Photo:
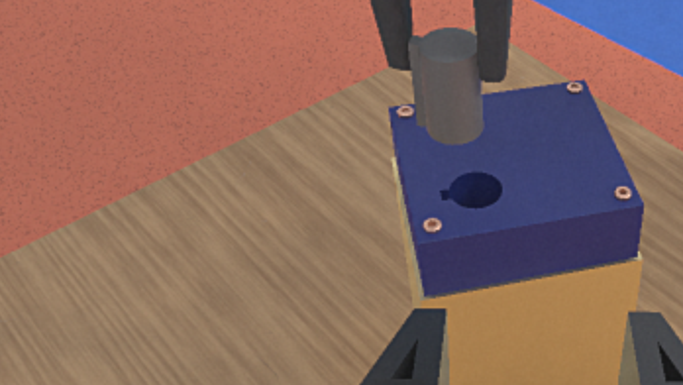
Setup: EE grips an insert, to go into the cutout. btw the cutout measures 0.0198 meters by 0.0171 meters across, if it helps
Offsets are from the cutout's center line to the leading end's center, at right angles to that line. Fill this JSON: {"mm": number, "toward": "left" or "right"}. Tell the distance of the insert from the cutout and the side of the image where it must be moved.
{"mm": 5.0, "toward": "right"}

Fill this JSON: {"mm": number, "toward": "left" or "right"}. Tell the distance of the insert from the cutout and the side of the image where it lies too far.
{"mm": 5.0, "toward": "left"}

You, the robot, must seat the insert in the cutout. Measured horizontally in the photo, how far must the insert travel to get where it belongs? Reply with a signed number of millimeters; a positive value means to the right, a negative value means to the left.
+5.0 mm

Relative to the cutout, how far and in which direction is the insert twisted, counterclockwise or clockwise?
It's twisted 26° clockwise.

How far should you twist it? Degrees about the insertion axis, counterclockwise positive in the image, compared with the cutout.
+26

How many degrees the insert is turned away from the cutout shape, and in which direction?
26° clockwise
